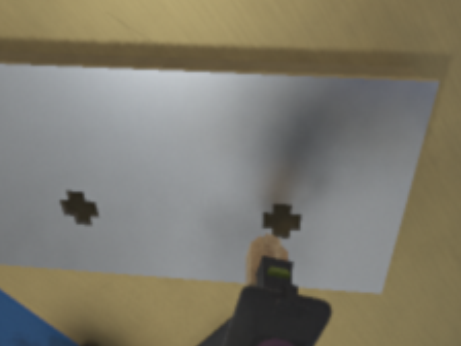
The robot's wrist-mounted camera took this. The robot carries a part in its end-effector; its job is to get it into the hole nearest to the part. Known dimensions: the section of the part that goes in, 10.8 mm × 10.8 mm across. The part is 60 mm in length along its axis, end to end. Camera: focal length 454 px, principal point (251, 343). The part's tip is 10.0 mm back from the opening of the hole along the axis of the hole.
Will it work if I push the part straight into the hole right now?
Not yet. Tilt the part's tail end 7° to the left and 3° nearer to the camera, pivoting on its tip. Twist it 15° anticlockwise, as seen from its tail end. Move the part 3.6 mm to the right and 0.8 mm nearer to the camera. Then slide it straight in.
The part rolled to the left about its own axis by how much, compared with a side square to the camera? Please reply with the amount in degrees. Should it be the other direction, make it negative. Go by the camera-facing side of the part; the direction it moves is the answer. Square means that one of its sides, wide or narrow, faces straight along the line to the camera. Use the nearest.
-18
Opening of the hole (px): (281, 221)
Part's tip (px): (266, 240)
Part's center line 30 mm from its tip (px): (269, 314)
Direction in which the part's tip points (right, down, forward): [0.00, -0.76, 0.65]
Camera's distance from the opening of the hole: 14.4 cm
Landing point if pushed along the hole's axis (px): (269, 222)
